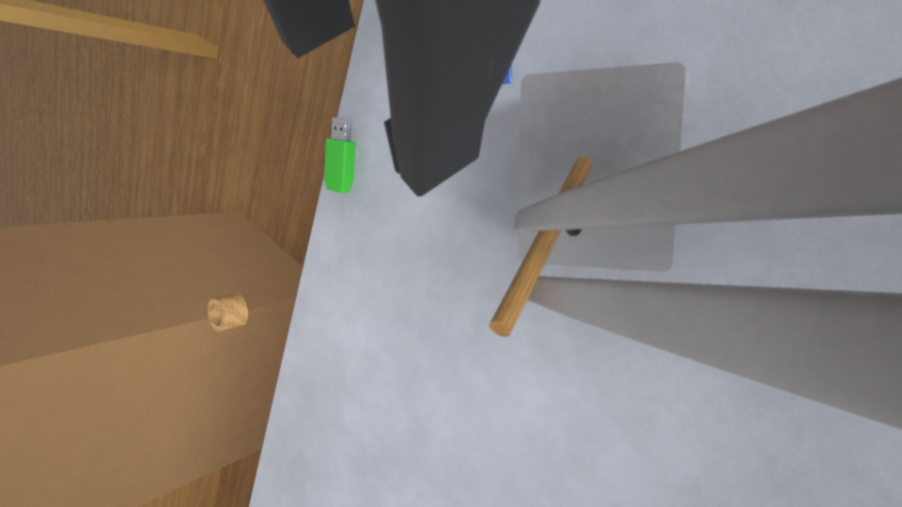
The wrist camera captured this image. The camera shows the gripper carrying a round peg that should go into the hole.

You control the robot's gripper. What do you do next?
Tilt the round peg's back end 8° to the right and 34° toward the top of the picture, pivoting on its leading end. Move the round peg 4.5 mm to the left and 20.6 mm toward the bottom of the picture. Then slide it straight in.
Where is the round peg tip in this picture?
x=584, y=163
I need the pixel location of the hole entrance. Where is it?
x=573, y=228
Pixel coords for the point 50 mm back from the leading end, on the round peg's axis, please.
x=523, y=282
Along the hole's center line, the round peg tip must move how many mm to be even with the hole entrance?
Can't tell exactly when looking along the axis: roughly 2 to 20 mm. A side view would help.
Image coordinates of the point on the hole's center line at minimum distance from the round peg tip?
x=566, y=232
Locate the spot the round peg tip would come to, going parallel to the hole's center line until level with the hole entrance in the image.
x=590, y=164
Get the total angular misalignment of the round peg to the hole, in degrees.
35°
